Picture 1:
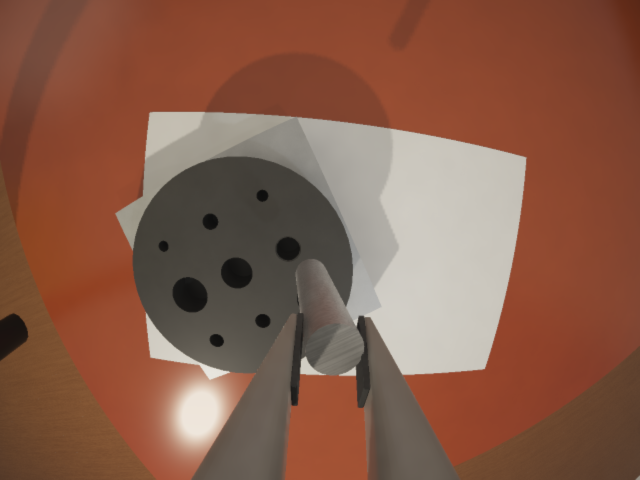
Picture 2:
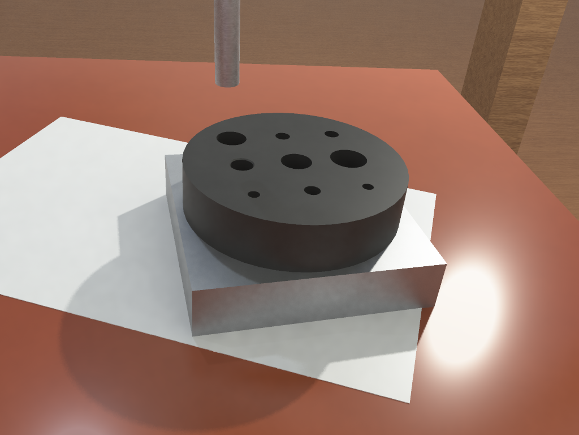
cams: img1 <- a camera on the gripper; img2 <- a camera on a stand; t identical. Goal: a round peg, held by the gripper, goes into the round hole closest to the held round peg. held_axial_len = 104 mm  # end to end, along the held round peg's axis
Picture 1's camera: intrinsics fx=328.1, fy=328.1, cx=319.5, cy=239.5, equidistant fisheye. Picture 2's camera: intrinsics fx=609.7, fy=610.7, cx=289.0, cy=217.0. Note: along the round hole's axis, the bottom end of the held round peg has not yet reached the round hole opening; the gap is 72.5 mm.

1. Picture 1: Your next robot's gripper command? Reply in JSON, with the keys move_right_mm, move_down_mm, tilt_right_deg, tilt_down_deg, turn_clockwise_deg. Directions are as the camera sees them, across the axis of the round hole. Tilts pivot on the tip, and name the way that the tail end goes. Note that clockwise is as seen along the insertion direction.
{"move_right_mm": -15.5, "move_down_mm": -1.0, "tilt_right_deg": -1, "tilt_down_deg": 2, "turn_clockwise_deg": 0}
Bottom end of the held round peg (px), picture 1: [311, 274]
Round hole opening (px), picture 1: [288, 249]
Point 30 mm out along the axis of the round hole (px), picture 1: [287, 257]
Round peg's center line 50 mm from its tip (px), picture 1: [318, 299]
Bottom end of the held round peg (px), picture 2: [227, 82]
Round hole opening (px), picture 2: [241, 164]
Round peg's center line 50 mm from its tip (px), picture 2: [227, 21]
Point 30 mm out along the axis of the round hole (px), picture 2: [243, 133]
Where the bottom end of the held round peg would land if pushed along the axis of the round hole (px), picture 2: [224, 161]
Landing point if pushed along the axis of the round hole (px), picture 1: [306, 249]
